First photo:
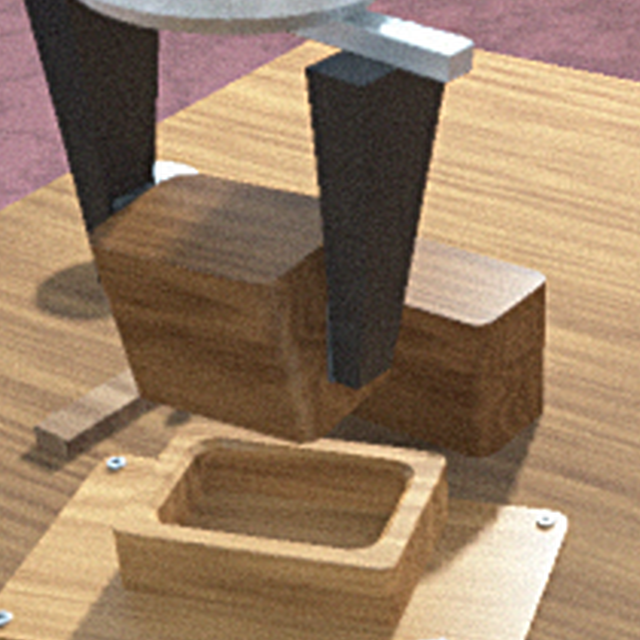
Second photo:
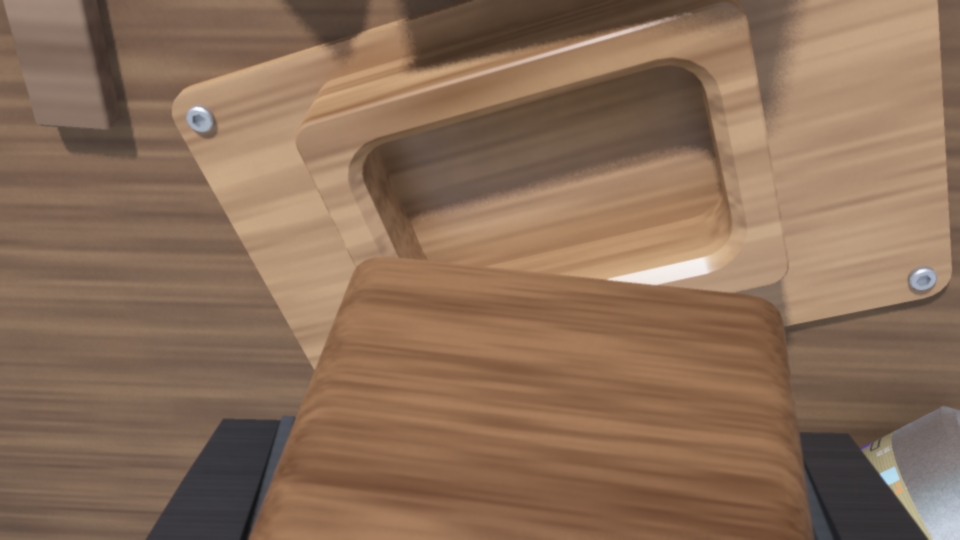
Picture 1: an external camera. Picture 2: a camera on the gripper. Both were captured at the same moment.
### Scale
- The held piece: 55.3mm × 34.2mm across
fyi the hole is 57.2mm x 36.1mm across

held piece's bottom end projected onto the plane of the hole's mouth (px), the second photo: (556, 233)
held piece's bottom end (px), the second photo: (555, 367)
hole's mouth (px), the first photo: (282, 491)
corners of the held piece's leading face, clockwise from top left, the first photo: (129, 395), (220, 320), (399, 366), (310, 449)
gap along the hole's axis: 34.4 mm
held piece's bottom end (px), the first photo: (263, 381)
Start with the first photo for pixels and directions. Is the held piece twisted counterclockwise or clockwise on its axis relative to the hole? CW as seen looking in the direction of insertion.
clockwise
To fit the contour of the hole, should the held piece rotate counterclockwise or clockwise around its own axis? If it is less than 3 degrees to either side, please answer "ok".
counterclockwise
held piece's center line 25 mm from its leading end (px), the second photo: (536, 525)
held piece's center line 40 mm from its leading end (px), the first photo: (221, 228)
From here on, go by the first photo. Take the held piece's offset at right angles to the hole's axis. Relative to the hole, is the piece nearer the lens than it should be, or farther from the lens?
Nearer
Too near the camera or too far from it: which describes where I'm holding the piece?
Too near the camera.
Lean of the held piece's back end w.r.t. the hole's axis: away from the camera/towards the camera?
towards
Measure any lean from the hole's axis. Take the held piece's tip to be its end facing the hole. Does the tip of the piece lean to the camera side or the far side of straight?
It leans to the far side, by 2°.
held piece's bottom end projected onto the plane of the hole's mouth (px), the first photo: (275, 502)
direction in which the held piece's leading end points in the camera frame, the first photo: [0.16, 0.73, 0.67]
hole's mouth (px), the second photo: (547, 207)
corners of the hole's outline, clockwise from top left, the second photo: (347, 158), (700, 60), (740, 256), (425, 326)
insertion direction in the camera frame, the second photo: [0.08, -0.57, 0.82]
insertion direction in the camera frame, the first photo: [0.03, 0.77, 0.63]
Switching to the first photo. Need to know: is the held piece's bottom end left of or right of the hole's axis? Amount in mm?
left, 1.9 mm
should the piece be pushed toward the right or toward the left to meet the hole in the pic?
toward the right
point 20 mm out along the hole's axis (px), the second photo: (545, 277)
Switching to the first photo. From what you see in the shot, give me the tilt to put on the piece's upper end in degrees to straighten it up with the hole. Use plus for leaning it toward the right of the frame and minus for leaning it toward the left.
8°
